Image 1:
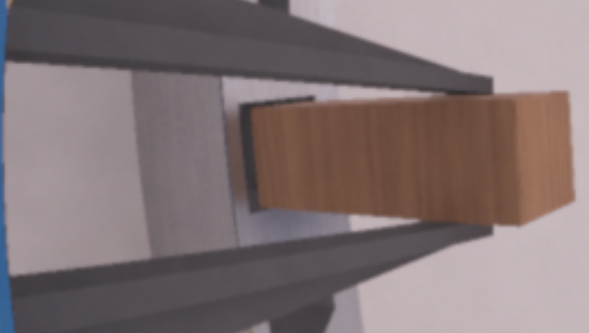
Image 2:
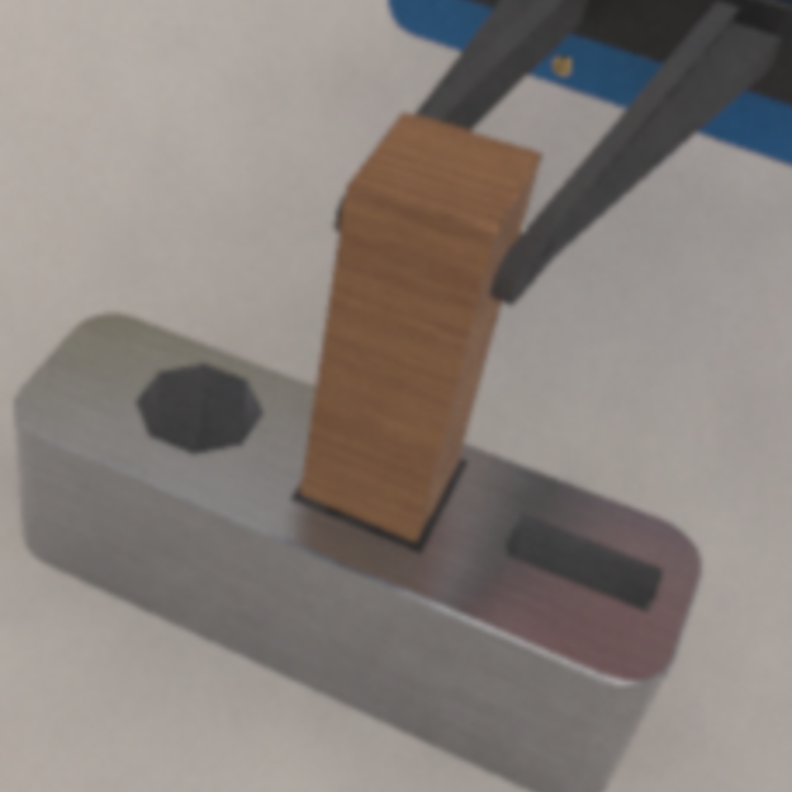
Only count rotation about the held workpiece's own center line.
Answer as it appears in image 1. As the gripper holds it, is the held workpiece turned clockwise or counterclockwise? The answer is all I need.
Counterclockwise

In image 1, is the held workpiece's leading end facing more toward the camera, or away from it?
Away

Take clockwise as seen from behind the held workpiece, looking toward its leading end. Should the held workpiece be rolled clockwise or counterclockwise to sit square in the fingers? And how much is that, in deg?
Clockwise, 7°

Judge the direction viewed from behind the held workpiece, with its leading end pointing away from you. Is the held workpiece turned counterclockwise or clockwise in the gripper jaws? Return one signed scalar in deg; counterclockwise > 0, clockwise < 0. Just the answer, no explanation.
+7

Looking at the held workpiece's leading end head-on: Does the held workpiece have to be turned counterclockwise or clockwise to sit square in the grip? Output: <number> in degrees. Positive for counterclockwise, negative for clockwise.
+7
